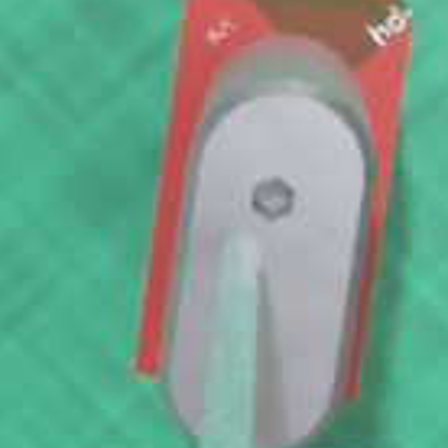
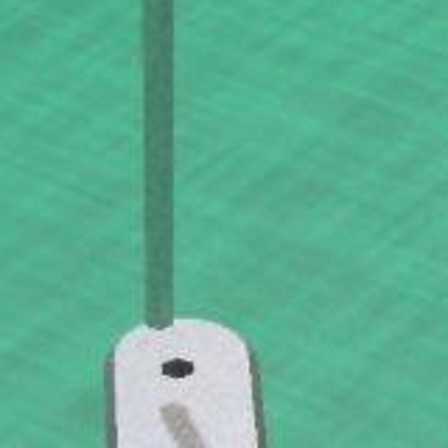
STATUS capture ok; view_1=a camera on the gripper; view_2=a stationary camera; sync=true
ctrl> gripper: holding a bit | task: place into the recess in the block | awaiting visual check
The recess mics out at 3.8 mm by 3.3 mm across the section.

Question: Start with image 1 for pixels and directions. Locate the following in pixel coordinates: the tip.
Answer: (242, 250)
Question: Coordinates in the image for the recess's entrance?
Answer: (273, 199)
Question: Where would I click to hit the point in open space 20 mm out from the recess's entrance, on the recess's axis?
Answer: (269, 257)
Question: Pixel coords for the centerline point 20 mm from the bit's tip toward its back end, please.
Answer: (237, 314)
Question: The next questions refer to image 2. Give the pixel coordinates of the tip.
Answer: (158, 323)
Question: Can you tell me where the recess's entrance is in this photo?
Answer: (177, 368)
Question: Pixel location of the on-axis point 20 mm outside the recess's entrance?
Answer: (175, 210)
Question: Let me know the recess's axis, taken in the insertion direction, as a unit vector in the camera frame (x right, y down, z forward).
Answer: [-0.01, 0.82, 0.57]
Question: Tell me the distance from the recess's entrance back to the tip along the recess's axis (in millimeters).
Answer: 7.9 mm
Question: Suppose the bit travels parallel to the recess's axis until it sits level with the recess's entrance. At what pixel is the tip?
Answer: (159, 384)
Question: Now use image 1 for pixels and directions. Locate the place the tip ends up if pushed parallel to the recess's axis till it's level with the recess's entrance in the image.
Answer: (245, 228)
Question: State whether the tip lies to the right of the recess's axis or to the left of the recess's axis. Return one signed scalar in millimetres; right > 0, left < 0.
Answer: -2.4
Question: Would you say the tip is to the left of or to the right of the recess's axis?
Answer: left
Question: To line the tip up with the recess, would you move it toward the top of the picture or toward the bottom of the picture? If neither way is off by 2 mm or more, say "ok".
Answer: up
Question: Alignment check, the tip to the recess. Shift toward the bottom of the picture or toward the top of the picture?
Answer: up
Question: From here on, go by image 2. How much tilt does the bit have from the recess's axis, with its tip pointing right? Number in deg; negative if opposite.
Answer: -1
